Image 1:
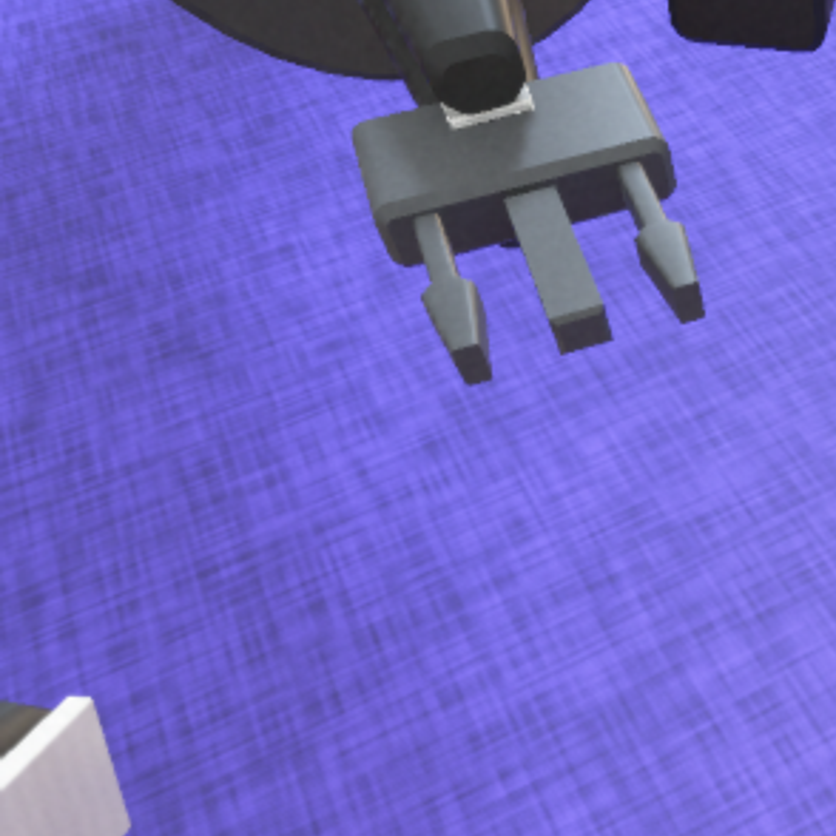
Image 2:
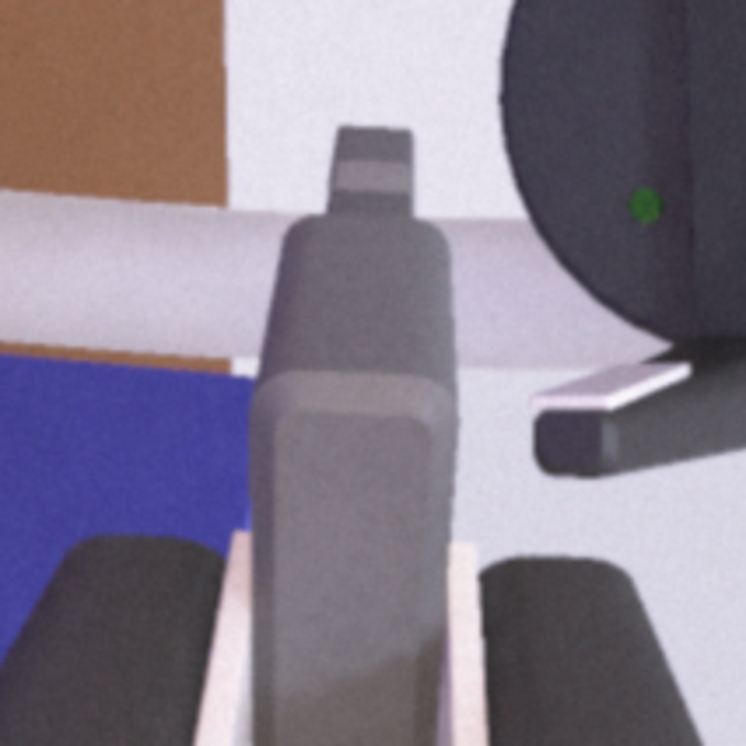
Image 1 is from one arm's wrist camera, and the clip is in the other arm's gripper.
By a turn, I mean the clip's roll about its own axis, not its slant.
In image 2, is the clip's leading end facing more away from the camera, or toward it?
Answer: Away
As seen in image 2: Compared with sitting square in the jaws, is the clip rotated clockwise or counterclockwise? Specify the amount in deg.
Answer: 1° counterclockwise
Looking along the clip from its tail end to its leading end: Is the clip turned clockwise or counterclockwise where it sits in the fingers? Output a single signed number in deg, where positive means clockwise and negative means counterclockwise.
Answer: -1
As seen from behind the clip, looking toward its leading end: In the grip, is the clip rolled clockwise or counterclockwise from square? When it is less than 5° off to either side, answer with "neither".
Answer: neither
